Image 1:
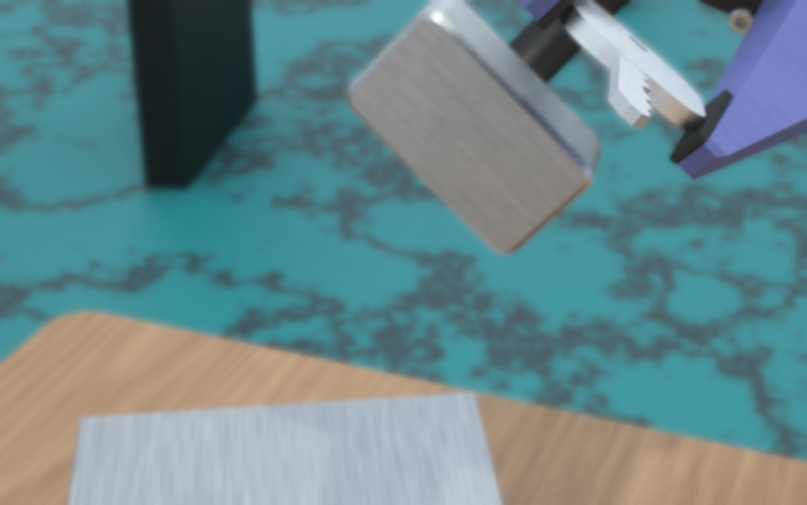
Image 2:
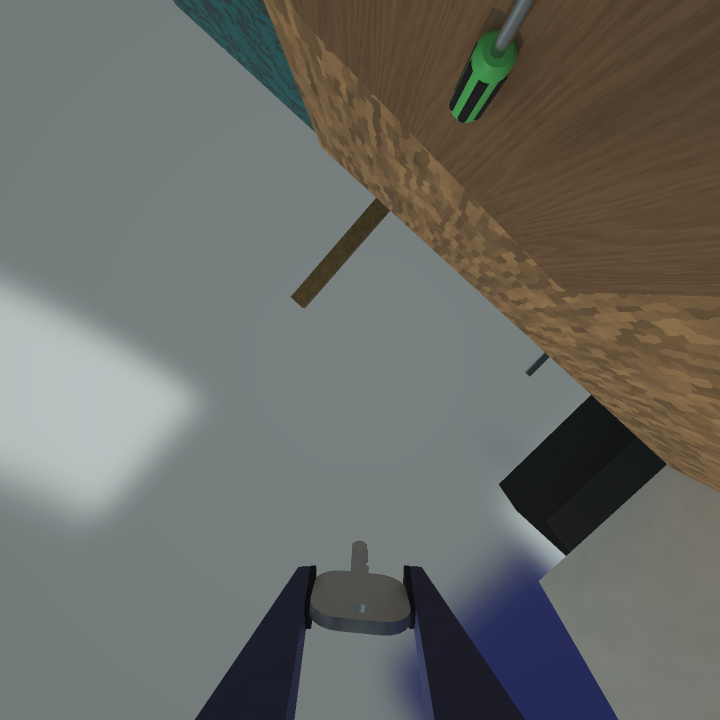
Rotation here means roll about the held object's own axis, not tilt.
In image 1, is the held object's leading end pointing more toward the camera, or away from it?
toward

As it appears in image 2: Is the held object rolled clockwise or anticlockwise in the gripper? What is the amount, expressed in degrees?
clockwise, 5°

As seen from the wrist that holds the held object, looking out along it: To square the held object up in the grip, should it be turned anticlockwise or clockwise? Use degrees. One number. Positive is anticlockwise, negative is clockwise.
5
